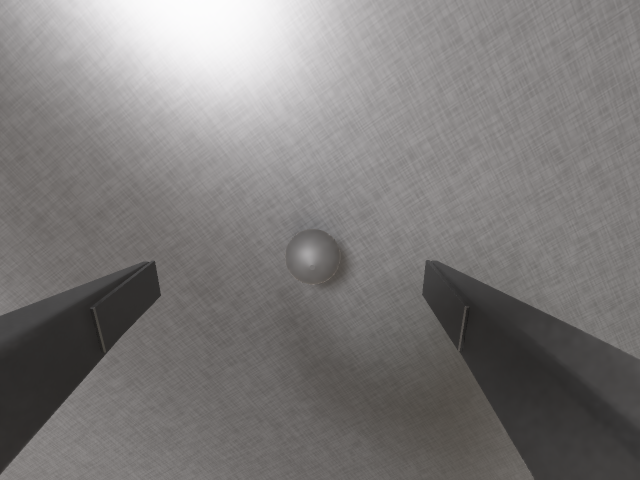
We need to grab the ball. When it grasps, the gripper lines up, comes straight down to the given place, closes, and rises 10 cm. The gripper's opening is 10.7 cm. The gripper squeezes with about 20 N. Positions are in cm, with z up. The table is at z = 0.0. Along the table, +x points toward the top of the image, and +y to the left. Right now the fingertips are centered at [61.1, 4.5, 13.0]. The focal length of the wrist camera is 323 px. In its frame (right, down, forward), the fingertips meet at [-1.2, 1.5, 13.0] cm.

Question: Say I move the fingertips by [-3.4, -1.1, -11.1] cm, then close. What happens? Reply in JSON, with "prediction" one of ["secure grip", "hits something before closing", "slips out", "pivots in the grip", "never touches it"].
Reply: {"prediction": "secure grip"}

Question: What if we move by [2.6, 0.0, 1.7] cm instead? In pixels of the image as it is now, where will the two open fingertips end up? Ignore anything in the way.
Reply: [121, 227] and [447, 226]

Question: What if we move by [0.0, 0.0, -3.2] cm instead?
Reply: [188, 250] and [404, 249]

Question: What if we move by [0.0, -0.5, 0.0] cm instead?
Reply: [170, 278] and [435, 277]

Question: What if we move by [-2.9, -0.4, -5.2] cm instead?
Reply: [215, 285] and [398, 285]
